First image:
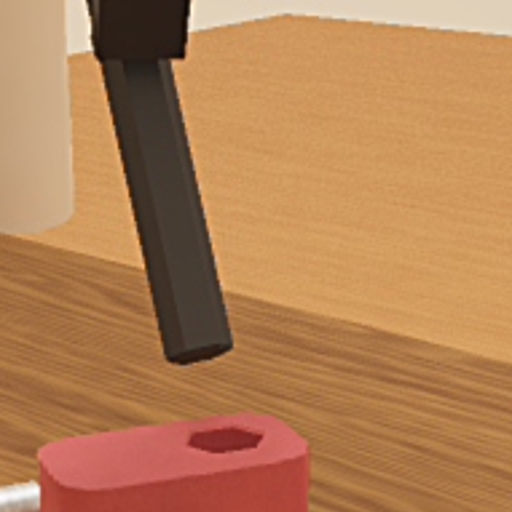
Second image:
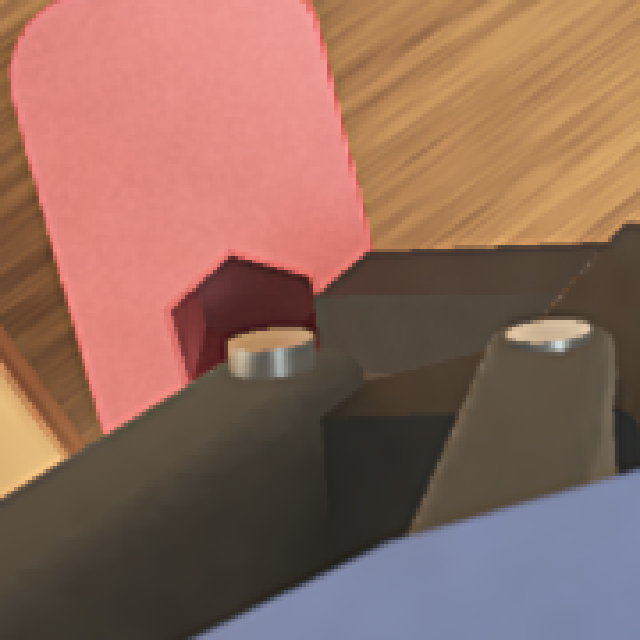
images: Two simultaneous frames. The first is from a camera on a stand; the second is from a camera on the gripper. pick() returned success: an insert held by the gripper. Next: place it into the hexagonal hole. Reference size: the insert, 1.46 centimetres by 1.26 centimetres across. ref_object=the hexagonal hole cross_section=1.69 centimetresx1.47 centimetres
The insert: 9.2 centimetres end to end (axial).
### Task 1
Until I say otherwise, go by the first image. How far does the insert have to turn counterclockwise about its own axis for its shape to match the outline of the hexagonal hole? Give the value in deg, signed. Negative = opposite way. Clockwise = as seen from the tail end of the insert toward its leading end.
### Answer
+9

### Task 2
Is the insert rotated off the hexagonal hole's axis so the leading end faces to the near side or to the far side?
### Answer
Near side

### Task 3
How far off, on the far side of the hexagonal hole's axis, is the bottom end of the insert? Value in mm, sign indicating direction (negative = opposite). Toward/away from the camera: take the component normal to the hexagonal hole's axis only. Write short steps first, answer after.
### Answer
Leading end at (200, 357), hexagonal hole at (224, 438)
Gap along the axis ≈ 13.7 mm
Pushed straight in, it lands at (202, 419)
Its miss has a component of 19.0 px to the far side
Scale that way ≈ 1.64 px/mm
Offset = 19.0 / 1.64 = 11.6 mm
Answer: +11.6

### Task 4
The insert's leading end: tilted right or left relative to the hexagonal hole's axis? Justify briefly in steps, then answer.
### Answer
Leading end at (200, 357)
50 mm back along its center line: (148, 122)
If it were straight, that would be at (194, 108)
The difference has a component of 48.7 px left
At about 4.99 px/mm, that's 48.7 / 4.99 = 9.8 mm
Its tail end leans asin(9.8 / 50) = 11° that way, so its leading end points right
Answer: Right

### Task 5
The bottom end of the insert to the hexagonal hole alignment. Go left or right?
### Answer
Right

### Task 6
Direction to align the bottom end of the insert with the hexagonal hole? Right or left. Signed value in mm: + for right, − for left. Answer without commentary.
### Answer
+4.5
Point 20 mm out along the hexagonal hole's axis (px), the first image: (222, 343)
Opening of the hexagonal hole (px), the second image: (250, 332)
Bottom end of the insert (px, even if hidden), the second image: (370, 324)
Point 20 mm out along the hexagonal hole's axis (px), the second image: (244, 371)
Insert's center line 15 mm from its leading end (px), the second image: (450, 324)
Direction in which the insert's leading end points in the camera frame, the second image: [-0.66, 0.03, 0.75]
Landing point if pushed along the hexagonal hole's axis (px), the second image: (367, 300)

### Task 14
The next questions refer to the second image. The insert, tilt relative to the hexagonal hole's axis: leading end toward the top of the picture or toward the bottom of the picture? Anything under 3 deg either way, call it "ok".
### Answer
Down

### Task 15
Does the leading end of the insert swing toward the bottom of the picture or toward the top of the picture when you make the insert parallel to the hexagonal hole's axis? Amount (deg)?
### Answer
Up, 8 deg

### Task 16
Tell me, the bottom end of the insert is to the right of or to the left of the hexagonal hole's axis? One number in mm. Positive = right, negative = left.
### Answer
+12.1

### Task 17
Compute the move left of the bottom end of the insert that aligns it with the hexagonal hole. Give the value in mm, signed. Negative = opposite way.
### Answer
+12.1
